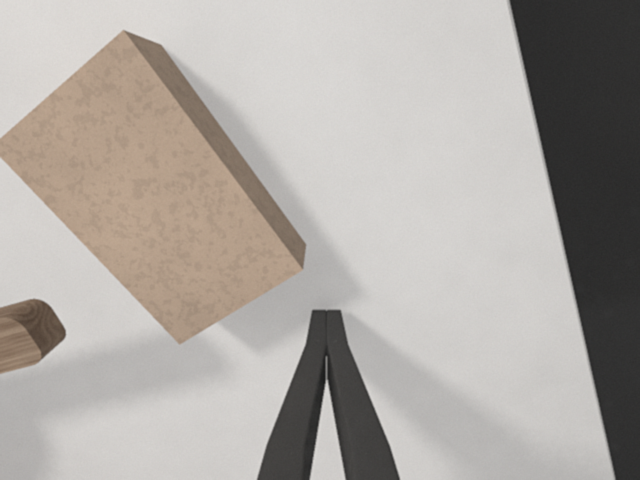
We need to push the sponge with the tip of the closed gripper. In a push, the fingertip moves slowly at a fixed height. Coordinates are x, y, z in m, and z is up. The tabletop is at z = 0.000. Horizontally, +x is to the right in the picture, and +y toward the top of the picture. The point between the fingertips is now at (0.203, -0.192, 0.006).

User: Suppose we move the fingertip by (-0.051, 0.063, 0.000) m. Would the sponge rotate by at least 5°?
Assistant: Yes

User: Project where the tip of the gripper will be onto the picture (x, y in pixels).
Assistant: (220, 213)
